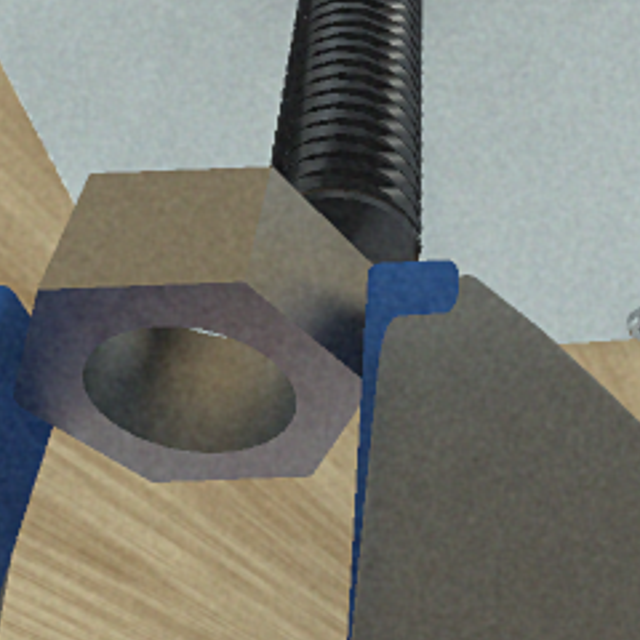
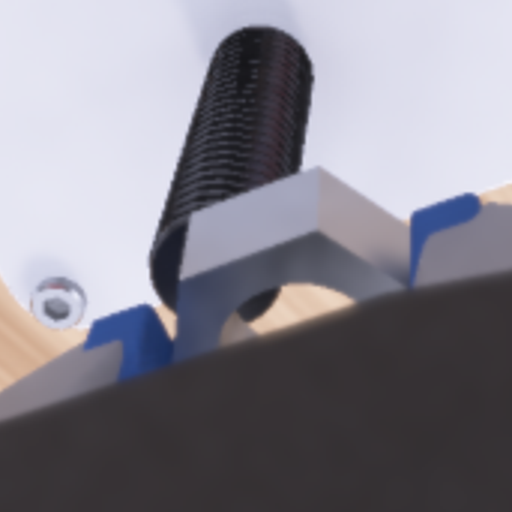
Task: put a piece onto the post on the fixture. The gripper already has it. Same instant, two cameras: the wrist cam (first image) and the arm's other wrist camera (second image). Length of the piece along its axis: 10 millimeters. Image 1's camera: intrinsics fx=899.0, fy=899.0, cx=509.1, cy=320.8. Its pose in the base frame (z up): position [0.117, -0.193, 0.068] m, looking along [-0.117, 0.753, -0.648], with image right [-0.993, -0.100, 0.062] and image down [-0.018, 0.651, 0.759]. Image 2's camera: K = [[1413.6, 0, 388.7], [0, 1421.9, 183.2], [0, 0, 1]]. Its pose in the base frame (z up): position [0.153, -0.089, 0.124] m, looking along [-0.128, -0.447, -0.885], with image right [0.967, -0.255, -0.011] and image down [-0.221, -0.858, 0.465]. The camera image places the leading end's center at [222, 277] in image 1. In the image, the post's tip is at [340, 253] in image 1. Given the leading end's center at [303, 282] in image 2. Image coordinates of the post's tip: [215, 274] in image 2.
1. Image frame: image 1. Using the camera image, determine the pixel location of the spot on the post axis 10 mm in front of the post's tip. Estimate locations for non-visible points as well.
[331, 361]
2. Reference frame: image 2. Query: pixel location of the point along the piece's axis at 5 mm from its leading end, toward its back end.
[301, 316]
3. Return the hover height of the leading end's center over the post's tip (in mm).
3.3
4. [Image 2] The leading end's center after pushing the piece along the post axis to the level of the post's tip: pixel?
[305, 261]
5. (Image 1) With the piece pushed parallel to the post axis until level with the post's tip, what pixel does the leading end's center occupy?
[229, 244]
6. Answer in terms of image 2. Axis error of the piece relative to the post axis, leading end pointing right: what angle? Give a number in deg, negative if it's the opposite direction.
-3
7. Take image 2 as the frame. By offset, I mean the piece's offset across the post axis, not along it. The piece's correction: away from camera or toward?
Away from the camera.
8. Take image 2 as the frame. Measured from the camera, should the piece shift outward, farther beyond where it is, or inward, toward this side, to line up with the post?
Outward
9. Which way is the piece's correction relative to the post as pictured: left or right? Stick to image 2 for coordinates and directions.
Left
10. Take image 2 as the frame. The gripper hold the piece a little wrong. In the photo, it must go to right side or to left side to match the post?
Left side
